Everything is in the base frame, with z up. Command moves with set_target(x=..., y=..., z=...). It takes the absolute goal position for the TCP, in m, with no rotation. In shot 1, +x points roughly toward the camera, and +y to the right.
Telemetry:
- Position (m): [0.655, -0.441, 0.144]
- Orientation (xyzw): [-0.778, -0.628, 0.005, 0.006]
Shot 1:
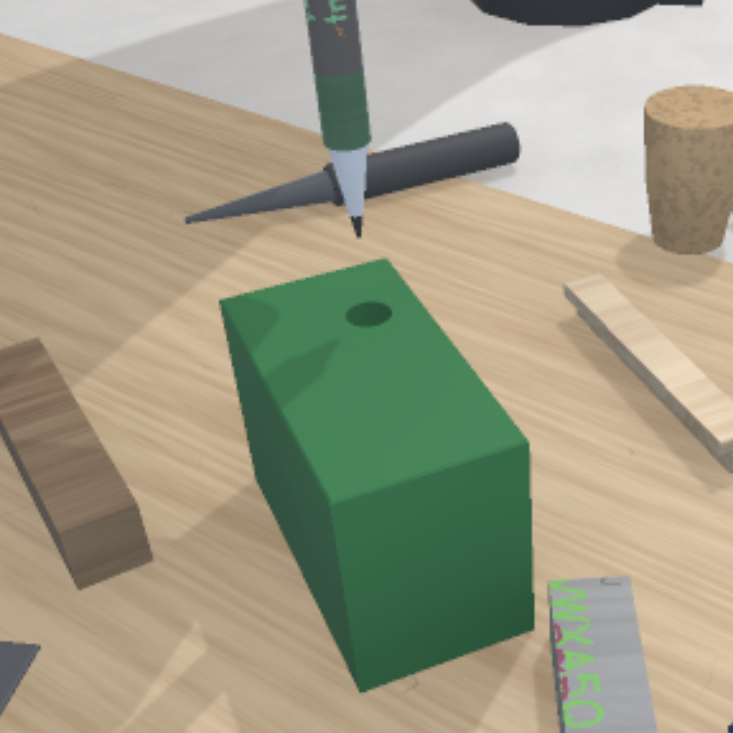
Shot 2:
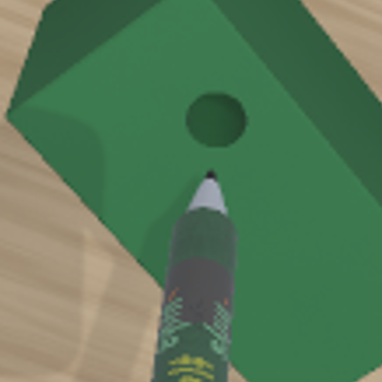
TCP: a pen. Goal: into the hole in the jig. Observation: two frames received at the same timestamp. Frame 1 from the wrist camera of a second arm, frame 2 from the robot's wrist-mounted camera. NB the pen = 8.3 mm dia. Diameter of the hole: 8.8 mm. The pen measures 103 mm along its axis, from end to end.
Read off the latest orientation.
[-0.778, -0.628, 0.005, 0.006]
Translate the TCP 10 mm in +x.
set_target(x=0.665, y=-0.441, z=0.144)
